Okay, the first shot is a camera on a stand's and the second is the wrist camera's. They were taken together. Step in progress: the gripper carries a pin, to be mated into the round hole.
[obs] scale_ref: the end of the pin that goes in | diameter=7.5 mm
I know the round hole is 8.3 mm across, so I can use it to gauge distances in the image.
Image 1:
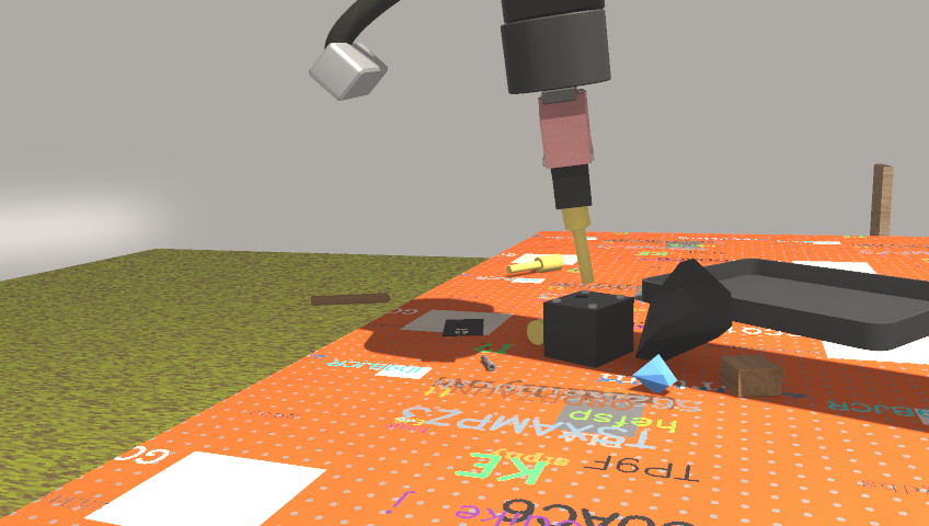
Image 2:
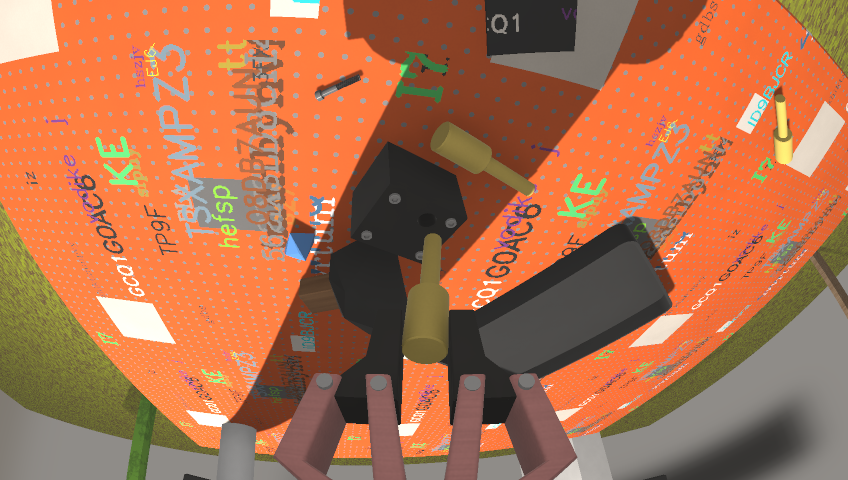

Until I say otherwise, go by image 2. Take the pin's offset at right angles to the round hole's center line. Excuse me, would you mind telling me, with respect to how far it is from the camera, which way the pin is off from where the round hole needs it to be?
Too far from the camera
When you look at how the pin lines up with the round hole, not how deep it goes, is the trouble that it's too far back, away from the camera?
Yes
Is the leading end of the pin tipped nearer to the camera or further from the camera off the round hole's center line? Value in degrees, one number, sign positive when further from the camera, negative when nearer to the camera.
11
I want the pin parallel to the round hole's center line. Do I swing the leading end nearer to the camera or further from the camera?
Nearer
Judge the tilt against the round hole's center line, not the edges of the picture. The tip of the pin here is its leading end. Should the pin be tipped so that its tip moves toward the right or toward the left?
Its tip should move toward the left.
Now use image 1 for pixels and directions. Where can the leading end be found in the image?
(588, 281)
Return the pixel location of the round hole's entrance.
(581, 296)
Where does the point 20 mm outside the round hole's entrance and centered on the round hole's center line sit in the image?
(581, 263)
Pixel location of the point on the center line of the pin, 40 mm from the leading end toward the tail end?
(576, 216)
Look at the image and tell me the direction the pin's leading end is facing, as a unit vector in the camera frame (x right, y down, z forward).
[0.22, 0.93, 0.30]
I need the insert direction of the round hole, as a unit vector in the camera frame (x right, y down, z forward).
[0.03, 0.98, 0.17]
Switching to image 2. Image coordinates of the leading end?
(432, 240)
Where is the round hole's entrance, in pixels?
(427, 220)
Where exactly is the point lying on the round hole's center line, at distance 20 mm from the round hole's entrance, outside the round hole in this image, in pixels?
(432, 254)
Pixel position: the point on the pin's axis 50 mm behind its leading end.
(426, 329)
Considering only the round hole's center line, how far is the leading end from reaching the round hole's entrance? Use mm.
8.8 mm
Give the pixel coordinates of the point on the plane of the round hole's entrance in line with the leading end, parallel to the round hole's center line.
(430, 226)
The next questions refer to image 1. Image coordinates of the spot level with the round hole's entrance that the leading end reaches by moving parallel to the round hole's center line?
(588, 296)
